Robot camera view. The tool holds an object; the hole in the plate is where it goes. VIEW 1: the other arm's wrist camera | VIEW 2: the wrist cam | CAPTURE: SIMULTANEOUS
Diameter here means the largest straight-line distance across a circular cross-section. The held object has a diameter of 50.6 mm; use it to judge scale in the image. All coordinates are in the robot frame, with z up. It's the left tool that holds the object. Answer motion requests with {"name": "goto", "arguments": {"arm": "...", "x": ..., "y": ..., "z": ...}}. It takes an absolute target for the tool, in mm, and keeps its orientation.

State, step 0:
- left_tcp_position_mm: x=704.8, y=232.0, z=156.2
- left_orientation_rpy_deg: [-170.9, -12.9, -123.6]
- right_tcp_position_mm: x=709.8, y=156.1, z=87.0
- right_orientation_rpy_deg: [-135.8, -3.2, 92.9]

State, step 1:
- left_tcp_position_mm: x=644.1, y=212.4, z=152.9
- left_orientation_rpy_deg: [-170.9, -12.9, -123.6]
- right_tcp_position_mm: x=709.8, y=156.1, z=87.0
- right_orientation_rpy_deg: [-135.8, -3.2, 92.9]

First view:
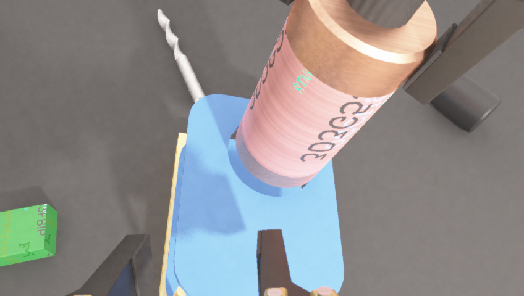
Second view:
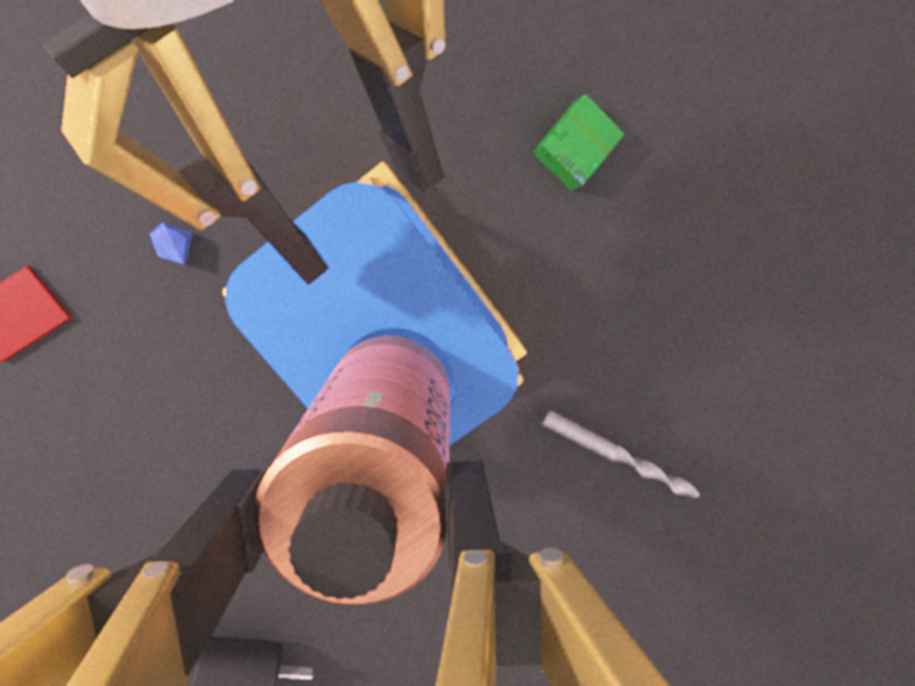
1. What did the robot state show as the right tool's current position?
x=709.8, y=156.1, z=87.0
